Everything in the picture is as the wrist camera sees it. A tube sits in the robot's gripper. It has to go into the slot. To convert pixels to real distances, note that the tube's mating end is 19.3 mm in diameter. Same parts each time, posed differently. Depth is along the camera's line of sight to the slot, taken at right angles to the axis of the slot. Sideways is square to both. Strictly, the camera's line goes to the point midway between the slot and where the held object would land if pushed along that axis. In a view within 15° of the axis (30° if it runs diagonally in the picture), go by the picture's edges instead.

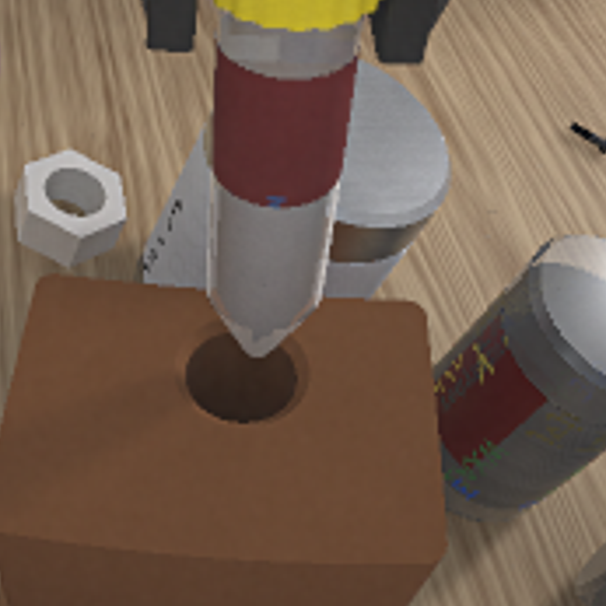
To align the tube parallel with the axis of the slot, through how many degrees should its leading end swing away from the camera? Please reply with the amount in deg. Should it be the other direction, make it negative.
2.1
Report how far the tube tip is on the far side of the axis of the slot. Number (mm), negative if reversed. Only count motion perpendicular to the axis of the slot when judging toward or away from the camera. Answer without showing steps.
5
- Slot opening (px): (242, 370)

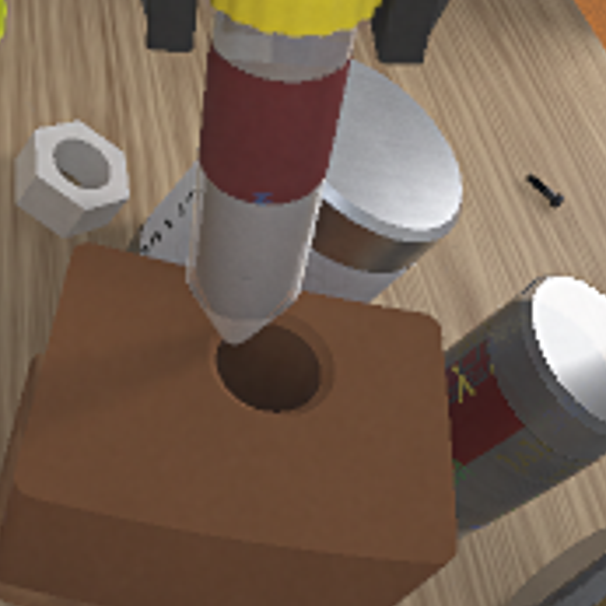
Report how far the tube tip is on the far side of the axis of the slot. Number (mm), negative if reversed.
1
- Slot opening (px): (272, 360)

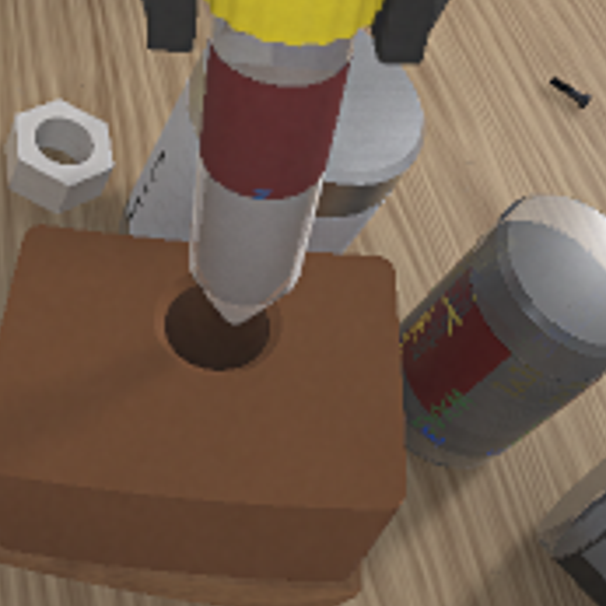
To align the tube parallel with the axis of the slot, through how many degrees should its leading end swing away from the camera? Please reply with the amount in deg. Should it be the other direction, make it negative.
0.0
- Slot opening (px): (218, 320)

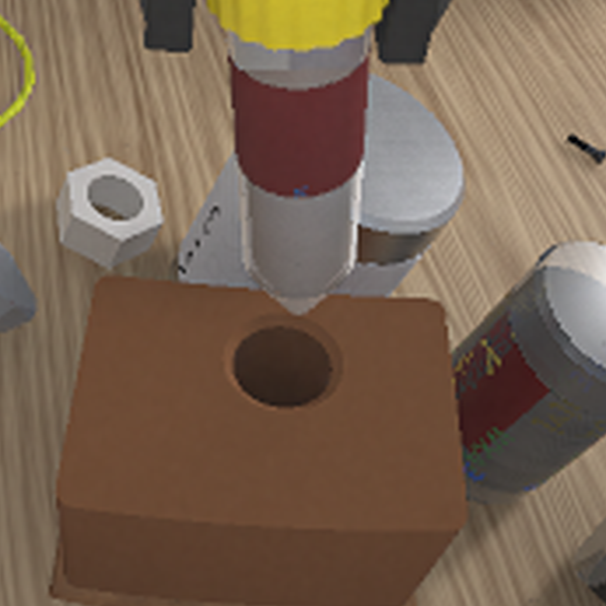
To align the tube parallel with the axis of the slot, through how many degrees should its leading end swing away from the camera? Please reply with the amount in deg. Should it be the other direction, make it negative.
-7.4
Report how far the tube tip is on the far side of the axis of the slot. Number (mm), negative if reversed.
2
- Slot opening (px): (283, 360)

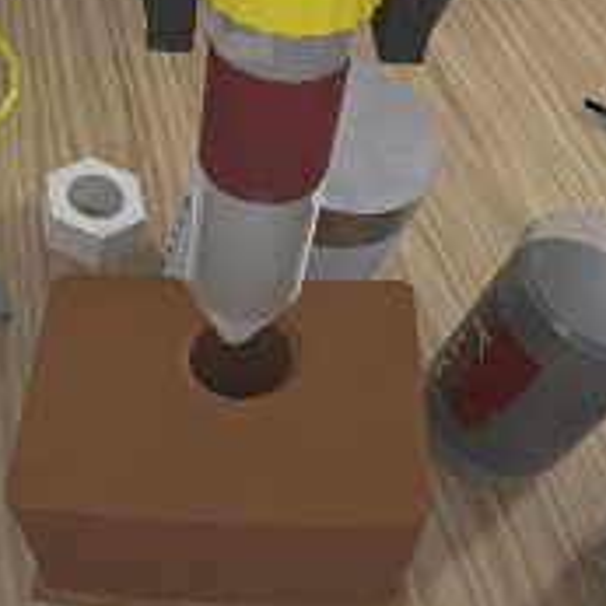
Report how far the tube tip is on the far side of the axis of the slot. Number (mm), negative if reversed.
-3
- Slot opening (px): (241, 351)

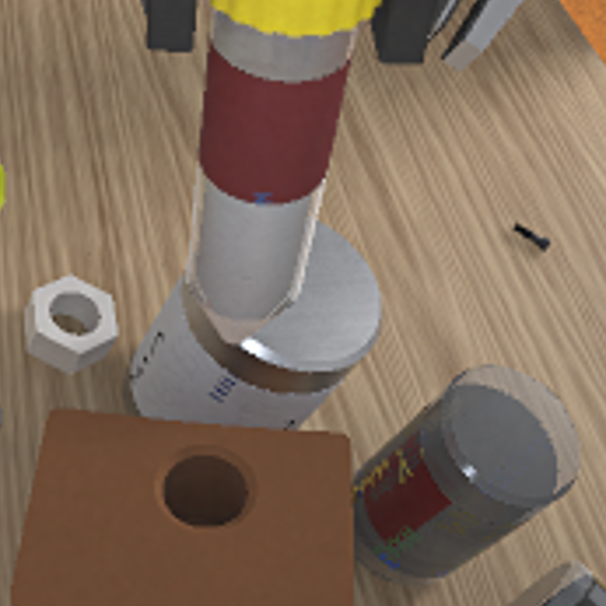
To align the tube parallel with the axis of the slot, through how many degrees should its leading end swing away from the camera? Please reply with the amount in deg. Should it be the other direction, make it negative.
0.0
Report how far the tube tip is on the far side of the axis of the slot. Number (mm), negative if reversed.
0
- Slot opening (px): (205, 487)
